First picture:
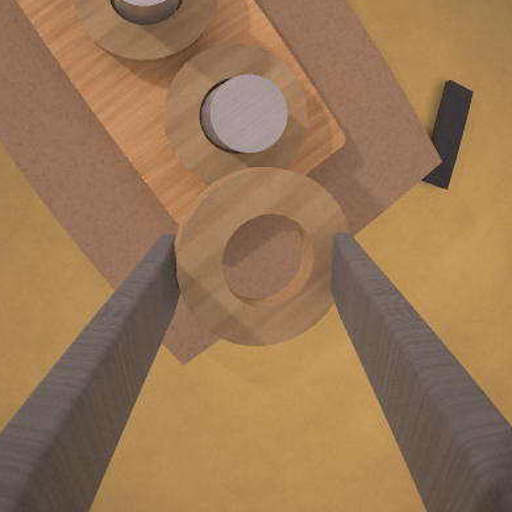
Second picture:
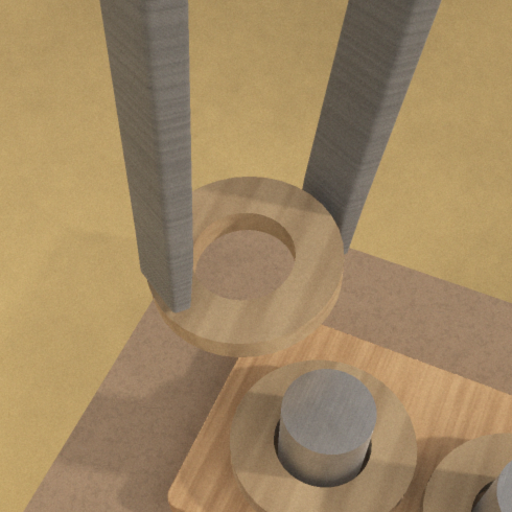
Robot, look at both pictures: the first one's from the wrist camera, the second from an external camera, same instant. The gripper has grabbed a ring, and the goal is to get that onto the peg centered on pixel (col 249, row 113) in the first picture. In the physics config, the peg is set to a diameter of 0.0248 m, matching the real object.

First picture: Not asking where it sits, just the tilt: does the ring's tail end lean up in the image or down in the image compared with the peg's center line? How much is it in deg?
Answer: up, 1°
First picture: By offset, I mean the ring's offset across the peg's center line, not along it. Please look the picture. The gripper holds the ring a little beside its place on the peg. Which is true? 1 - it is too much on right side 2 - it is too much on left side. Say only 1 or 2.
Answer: 1
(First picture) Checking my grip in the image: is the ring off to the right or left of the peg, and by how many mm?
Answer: Right, 1 mm
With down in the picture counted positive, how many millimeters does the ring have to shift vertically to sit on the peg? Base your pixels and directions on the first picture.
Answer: -42 mm
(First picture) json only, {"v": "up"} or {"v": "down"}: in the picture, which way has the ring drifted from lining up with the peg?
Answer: {"v": "down"}
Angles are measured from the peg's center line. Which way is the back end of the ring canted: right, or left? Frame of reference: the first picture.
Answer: It's canted right.
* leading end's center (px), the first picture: (260, 255)
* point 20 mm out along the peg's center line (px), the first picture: (265, 110)
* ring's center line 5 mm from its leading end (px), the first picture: (265, 259)
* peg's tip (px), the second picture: (328, 410)
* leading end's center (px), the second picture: (245, 271)
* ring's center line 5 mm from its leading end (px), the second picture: (244, 261)
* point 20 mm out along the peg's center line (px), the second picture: (336, 374)
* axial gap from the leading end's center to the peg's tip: 12 mm
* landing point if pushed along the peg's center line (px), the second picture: (245, 295)
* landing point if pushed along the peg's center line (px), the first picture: (252, 245)
